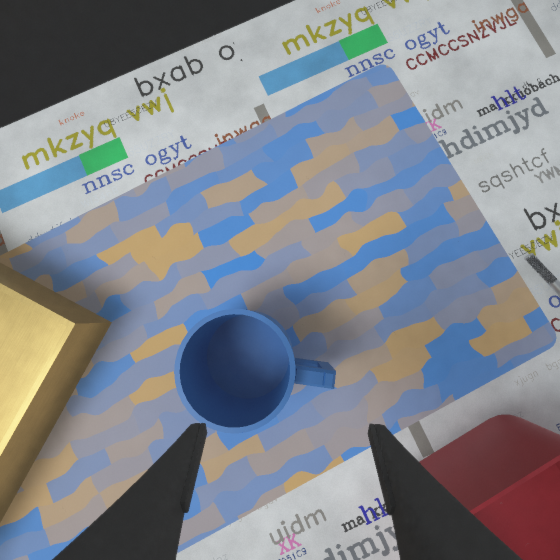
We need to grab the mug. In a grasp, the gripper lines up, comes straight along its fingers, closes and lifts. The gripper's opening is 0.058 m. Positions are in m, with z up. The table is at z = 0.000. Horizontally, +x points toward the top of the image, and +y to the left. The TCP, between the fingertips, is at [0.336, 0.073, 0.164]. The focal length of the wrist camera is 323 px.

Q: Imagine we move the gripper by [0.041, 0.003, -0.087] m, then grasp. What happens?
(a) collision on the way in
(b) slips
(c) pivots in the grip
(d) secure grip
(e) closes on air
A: e
